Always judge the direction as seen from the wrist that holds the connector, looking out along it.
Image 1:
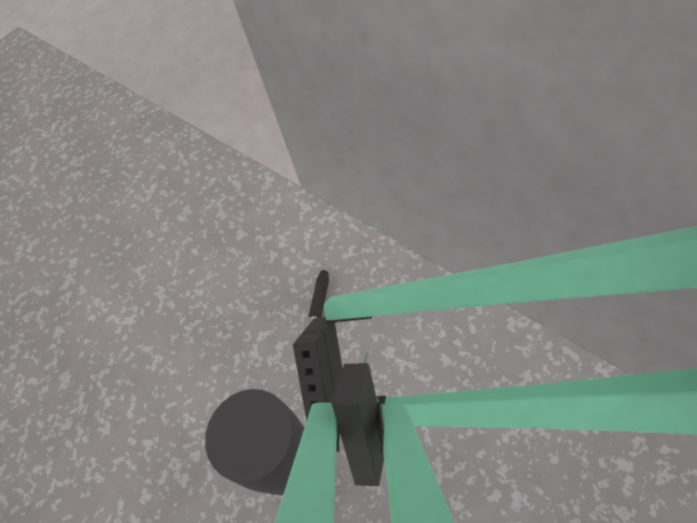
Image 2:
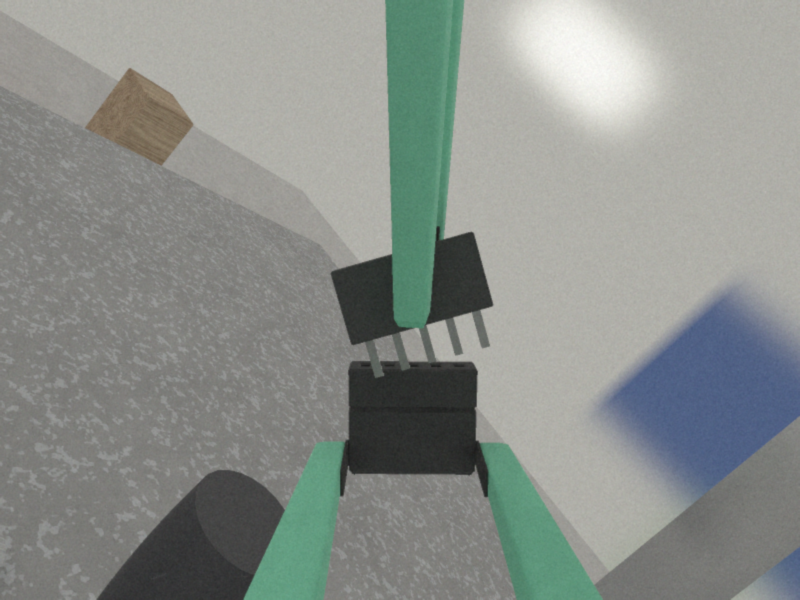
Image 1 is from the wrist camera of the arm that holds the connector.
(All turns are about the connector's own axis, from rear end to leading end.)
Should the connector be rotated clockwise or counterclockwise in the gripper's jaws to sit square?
clockwise
